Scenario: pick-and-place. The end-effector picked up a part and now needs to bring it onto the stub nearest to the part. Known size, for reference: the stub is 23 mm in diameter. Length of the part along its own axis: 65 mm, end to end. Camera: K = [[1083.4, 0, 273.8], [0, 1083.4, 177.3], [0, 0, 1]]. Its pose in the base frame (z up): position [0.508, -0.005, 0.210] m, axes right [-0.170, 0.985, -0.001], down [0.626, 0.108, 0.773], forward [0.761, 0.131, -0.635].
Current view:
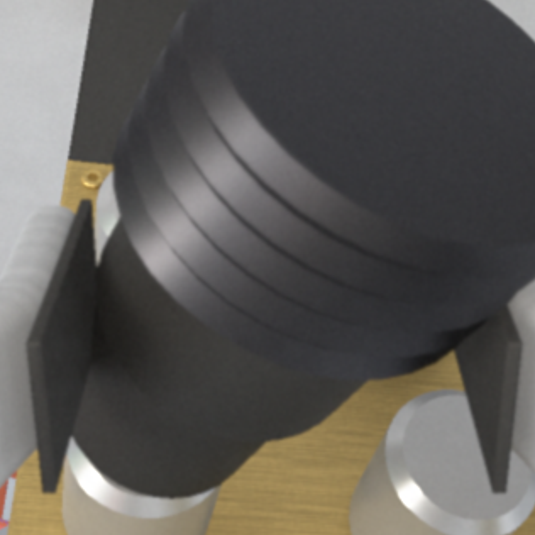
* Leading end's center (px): (160, 398)
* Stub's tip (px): (151, 430)
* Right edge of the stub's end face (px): (219, 442)
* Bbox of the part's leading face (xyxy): [58, 307, 254, 499]
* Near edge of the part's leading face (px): (142, 495)
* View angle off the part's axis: 32.1°
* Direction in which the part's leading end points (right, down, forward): [-0.41, 0.57, 0.71]
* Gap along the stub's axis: 0.0099 m
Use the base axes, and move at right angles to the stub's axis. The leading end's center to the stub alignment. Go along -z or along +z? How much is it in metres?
-z, 0.0002 m
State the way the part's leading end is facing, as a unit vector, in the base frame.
[0.97, -0.25, -0.01]
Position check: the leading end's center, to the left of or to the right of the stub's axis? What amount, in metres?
Right, 0.0004 m
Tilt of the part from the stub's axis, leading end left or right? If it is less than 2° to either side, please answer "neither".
Left
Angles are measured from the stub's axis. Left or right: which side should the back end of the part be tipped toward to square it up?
Left
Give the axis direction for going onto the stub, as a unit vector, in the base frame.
[1.00, 0.00, 0.00]
